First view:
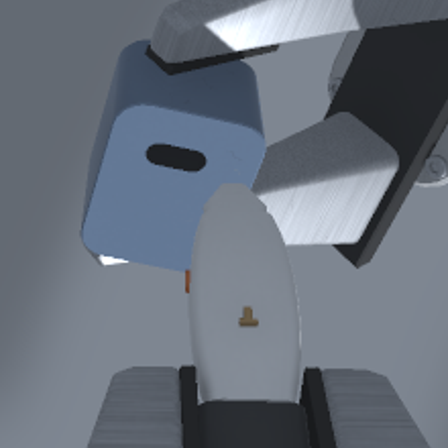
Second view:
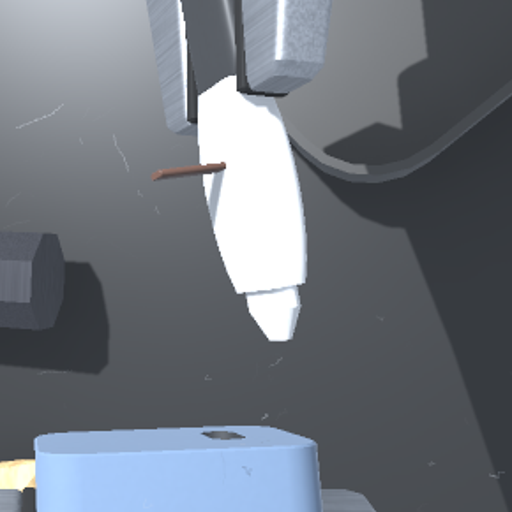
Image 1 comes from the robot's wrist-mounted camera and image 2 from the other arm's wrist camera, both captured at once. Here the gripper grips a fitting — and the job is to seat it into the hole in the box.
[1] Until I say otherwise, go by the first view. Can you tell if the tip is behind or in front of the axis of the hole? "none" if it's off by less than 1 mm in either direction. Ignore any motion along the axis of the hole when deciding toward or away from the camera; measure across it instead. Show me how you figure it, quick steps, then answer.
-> The first view: tip at [233, 187], hole at [176, 157]
The second view: tip at [280, 339], hole at [222, 435]
Let g be the gap along the axis, d the offset away from the first view's camera, and s the offset to the right in the first view
s ≈ 7.4 mm
In the first view it looks 3.6 mm out along the axis: 0.64 g + 0.77 d - 0.03 s = 3.6
In the second view it looks 10.1 mm out along the axis: 0.99 g - 0.06 d - 0.09 s = 10.1
Solving: g = 10.6 mm, d = -3.9 mm
So: In front

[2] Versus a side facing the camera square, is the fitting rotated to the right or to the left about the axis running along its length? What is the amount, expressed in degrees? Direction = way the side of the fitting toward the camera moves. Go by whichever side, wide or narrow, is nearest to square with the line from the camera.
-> Right, 8°

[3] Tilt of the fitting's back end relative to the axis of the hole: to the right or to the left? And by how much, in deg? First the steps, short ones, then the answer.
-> Tip at [233, 187]
30 mm back along its center line: [251, 416]
If it were straight, that would be at [249, 392]
The difference has a component of 1.6 px to the right
At about 10.06 px/mm, that's 1.6 / 10.06 = 0.2 mm
Its back end leans asin(0.2 / 30) = 0° that way
So: 0°

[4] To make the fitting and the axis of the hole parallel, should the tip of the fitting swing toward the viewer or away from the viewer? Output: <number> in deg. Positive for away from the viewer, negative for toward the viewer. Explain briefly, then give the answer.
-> Tip at [233, 187]
30 mm back along its center line: [251, 416]
If it were straight, that would be at [249, 392]
The difference has a component of 26.7 px away from the viewer
At about 6.37 px/mm, that's 26.7 / 6.37 = 4.2 mm
Its back end leans asin(4.2 / 30) = 8° that way, so its tip points toward the viewer
So: 8

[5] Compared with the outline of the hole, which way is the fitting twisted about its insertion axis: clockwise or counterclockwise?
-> It's twisted counterclockwise.
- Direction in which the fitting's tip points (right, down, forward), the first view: [0.02, -0.63, 0.77]
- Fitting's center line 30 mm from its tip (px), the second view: [228, 80]
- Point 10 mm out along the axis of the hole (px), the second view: [216, 347]
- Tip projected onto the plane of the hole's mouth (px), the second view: [289, 438]
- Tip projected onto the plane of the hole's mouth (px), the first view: [228, 134]

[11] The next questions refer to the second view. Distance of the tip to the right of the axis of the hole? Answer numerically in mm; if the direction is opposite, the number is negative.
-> 7.2

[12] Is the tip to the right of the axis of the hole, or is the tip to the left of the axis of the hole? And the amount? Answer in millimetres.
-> Right, 7.2 mm
